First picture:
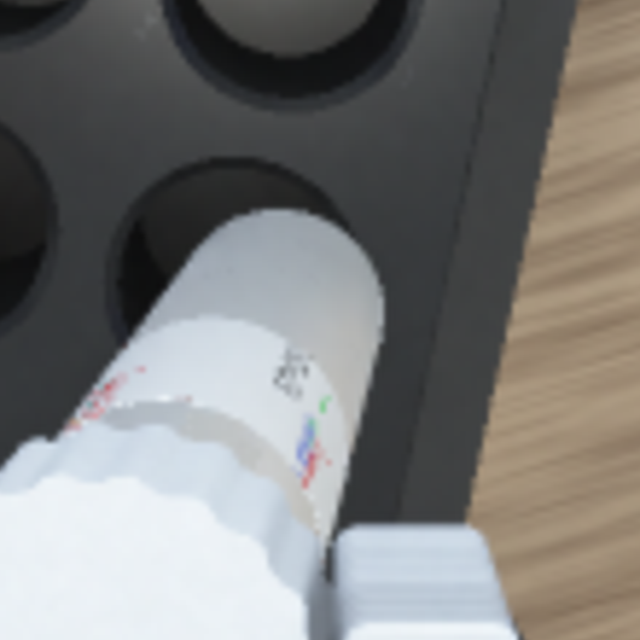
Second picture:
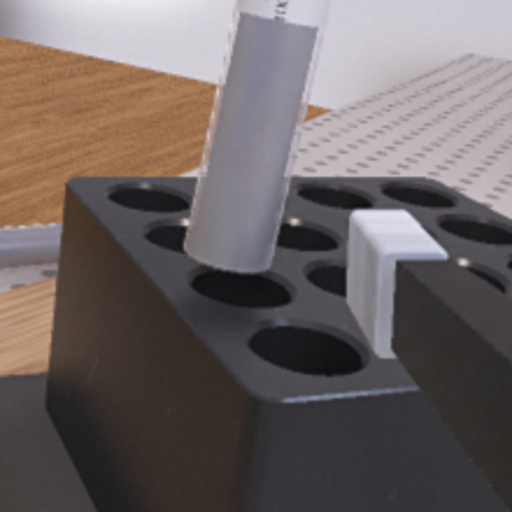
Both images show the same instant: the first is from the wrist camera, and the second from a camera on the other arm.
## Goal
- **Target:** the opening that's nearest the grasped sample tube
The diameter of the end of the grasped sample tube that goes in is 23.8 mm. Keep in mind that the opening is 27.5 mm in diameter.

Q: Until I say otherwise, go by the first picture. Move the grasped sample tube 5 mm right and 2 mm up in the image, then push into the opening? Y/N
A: No. That move goes the wrong way. Swing the grasped sample tube's back end 5° right, pivoting on its tip. Shift the grasped sample tube 5 mm left and 2 mm up in the image. Then push it straight in.
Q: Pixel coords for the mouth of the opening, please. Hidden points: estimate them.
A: [233, 286]
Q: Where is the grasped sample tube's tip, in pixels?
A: [280, 310]
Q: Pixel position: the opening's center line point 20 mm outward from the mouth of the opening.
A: [231, 318]
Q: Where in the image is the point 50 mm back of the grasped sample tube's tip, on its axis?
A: [234, 408]
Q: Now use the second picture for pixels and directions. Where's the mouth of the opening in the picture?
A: [241, 284]
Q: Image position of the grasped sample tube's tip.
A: [226, 259]
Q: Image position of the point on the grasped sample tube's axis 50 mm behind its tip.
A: [266, 78]
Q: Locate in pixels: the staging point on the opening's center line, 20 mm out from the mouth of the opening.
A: [252, 215]
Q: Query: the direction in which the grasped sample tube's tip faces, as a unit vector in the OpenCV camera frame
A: [-0.19, 0.95, 0.23]
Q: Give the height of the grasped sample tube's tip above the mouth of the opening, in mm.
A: 7 mm
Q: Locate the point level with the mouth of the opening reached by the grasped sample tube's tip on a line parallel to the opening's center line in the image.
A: [222, 284]
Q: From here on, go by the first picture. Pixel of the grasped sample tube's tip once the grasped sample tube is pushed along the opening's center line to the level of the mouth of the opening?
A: [280, 299]
